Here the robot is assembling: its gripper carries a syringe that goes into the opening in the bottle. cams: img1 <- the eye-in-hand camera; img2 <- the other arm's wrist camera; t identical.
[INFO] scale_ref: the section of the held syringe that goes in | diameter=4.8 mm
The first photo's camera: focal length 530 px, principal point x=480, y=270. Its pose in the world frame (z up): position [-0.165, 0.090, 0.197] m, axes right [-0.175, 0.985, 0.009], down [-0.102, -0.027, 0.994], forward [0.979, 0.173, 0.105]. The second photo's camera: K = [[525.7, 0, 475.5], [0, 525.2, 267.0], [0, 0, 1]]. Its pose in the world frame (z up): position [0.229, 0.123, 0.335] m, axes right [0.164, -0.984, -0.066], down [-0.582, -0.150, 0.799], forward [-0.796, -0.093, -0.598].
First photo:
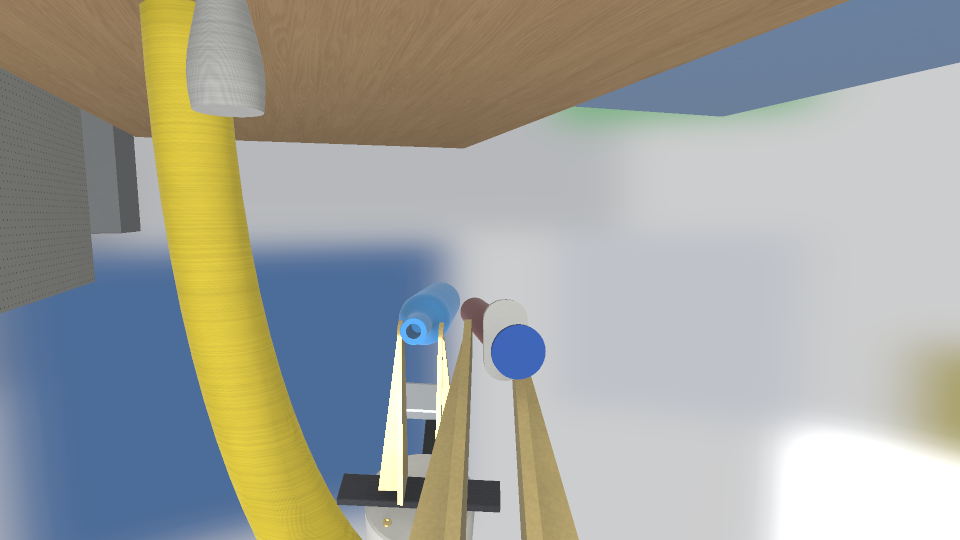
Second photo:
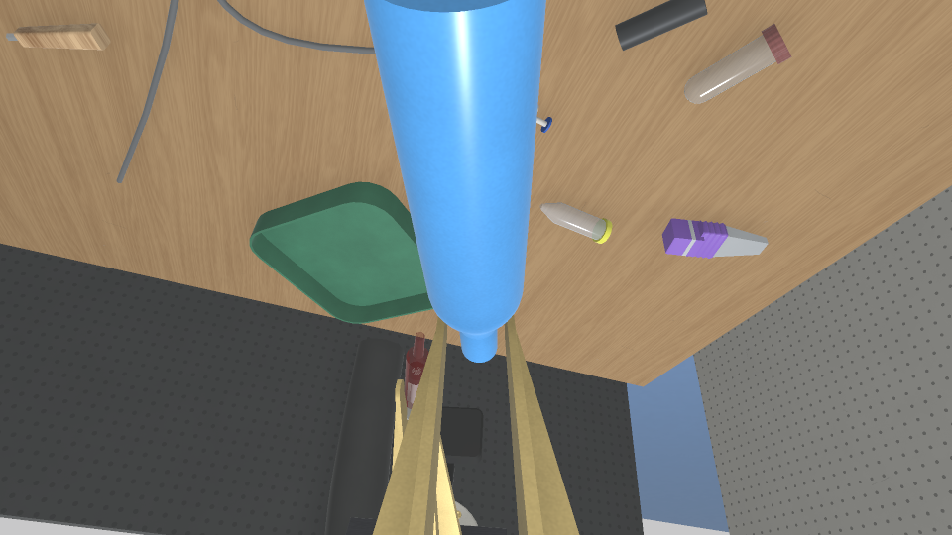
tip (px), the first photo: x=467, y=305
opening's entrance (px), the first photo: x=413, y=331
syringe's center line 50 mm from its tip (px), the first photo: x=487, y=323
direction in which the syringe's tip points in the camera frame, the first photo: [-0.15, -0.05, 0.99]
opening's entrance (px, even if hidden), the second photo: x=479, y=346
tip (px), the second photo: x=420, y=336
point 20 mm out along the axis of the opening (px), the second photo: x=480, y=368
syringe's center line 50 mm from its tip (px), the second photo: x=415, y=381
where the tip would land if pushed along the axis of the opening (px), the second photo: x=412, y=308
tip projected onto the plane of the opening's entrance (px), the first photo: x=469, y=299
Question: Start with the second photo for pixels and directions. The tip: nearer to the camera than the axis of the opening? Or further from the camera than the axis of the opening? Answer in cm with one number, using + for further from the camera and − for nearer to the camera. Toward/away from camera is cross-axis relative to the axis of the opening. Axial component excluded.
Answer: 2.00
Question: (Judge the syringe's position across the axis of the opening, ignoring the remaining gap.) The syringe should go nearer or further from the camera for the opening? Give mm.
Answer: Nearer, 20.0 mm.
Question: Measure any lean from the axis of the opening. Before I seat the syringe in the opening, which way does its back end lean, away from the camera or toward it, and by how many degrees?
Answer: Away from the camera, by 2 degrees.
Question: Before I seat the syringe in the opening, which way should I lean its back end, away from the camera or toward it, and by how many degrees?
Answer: Toward the camera, by 2 degrees.
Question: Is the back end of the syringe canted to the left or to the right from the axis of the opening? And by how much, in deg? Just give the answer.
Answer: left, 9°
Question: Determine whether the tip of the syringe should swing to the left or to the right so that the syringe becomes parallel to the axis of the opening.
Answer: left
